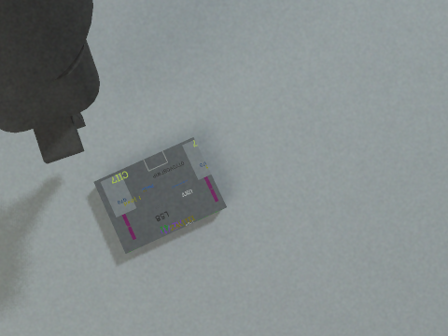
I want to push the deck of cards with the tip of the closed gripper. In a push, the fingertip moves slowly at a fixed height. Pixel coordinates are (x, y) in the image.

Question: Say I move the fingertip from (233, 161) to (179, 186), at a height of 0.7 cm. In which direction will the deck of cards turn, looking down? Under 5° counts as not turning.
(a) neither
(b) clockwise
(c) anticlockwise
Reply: a
